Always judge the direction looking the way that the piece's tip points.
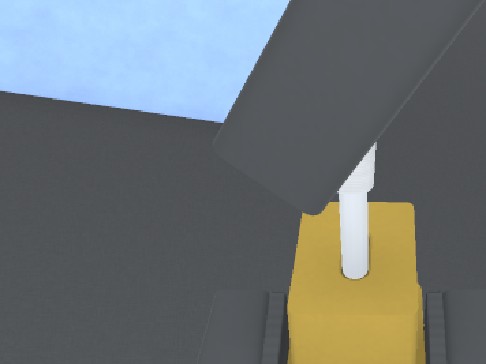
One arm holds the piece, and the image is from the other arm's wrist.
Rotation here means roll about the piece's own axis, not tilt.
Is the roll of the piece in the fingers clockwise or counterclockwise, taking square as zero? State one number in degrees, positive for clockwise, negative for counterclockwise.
-17.2
